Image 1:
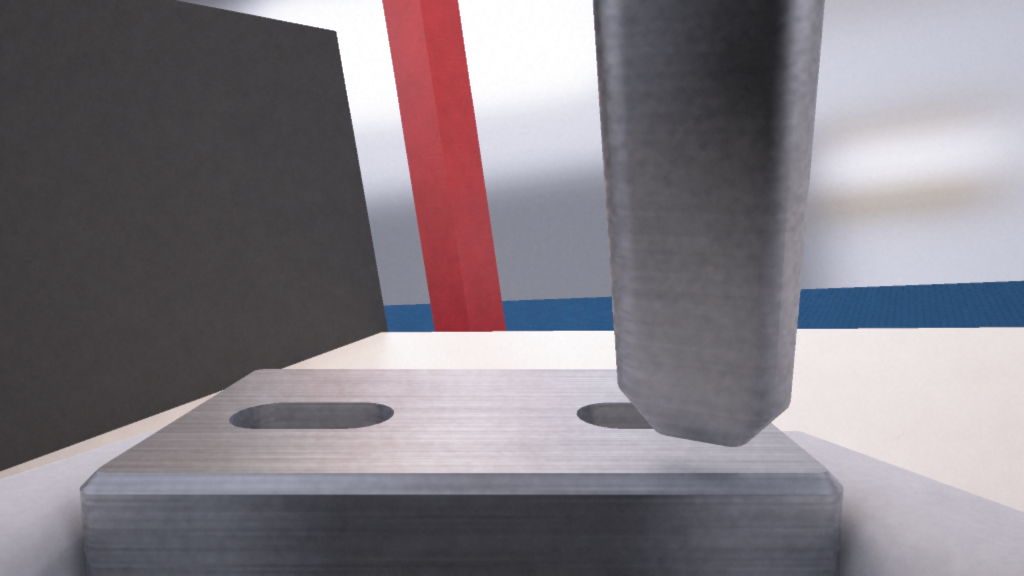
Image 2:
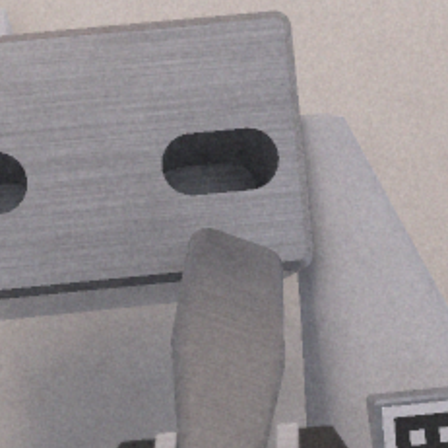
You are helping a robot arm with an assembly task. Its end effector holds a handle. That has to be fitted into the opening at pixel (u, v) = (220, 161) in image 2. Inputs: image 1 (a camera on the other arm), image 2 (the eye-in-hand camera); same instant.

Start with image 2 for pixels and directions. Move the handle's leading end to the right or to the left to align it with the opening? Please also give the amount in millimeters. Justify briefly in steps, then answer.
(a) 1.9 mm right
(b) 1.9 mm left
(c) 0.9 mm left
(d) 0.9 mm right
Leading end at [235, 248], opening at [220, 161]
Gap along the axis ≈ 2.8 mm
Pushed straight in, it lands at [234, 250]
Its miss has a component of 13.9 px to the right
Scale that way ≈ 7.29 px/mm
Offset = 13.9 / 7.29 = 1.9 mm
So: b
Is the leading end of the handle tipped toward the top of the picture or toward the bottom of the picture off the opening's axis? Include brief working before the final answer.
Leading end at [235, 248]
50 mm back along its center line: [225, 382]
If it were straight, that would be at [273, 209]
The difference has a component of 171.5 px toward the bottom of the picture
At about 9.73 px/mm, that's 171.5 / 9.73 = 17.6 mm
Its back end leans asin(17.6 / 50) = 21° that way, so its leading end points toward the top of the picture
So: Up
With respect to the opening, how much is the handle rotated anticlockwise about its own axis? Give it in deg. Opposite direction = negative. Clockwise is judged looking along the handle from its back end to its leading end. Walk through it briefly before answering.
Across its leading end, its midline runs from [208, 239] to [262, 258]
Matched to the opening, that would run from [207, 251] to [264, 246]
So it's rolled about 25° clockwise
So: -25
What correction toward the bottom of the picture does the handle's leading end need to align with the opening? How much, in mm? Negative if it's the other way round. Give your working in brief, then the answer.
Leading end at [235, 248], opening at [220, 161]
Gap along the axis ≈ 2.8 mm
Pushed straight in, it lands at [234, 250]
Its miss has a component of 88.6 px toward the bottom of the picture
Scale that way ≈ 7.37 px/mm
Offset = 88.6 / 7.37 = 12.0 mm
So: -12.0
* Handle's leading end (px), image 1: [699, 428]
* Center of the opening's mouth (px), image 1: [657, 414]
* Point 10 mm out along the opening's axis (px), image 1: [659, 316]
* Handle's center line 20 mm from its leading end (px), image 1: [701, 193]
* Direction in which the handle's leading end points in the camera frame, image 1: [0.13, 0.88, 0.45]
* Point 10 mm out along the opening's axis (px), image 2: [225, 151]
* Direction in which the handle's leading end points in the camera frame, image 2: [0.04, -0.38, 0.92]
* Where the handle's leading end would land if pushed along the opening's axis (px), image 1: [698, 462]
